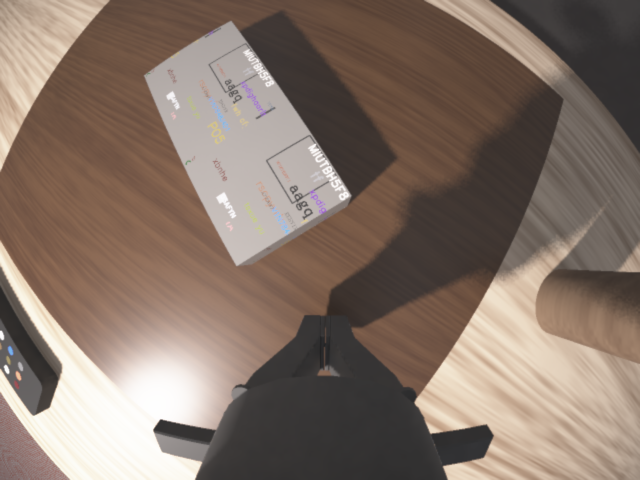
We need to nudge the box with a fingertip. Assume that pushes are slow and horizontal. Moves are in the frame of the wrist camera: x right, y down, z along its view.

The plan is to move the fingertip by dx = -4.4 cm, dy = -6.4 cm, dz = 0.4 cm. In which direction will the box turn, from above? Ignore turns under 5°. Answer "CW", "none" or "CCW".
CW
